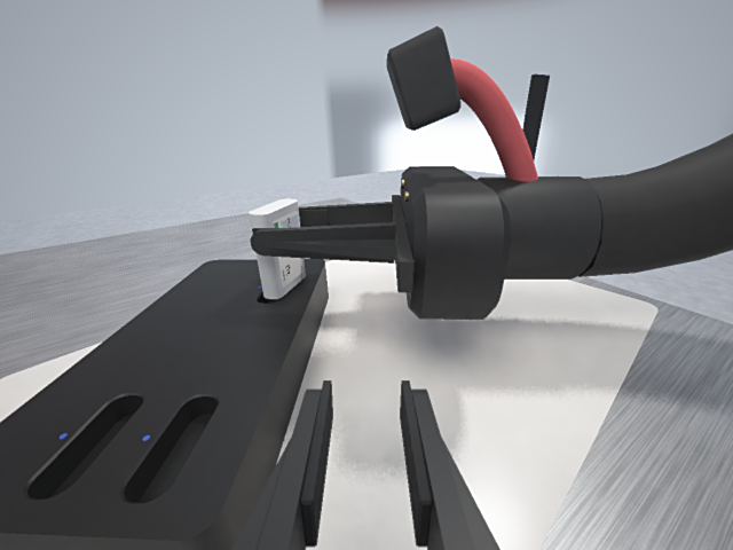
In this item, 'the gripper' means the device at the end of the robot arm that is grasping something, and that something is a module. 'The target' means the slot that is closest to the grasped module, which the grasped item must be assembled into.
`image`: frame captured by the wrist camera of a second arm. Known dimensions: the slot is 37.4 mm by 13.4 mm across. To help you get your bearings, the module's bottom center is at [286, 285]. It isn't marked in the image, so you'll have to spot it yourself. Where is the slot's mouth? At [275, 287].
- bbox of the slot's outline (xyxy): [257, 274, 292, 302]
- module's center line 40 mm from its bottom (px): [277, 222]
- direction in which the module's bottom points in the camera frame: [0.02, 0.90, 0.43]
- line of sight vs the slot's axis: 64°
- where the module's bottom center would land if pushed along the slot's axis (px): [286, 288]
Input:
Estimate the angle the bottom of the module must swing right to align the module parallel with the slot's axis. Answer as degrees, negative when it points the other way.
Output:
1
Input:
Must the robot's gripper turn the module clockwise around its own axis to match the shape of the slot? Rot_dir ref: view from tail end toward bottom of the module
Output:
no
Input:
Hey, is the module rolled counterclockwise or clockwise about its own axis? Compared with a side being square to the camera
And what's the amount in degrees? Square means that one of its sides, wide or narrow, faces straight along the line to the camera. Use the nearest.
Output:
clockwise, 35°
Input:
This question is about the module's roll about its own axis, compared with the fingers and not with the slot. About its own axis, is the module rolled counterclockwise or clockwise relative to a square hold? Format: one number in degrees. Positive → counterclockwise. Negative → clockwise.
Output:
-16
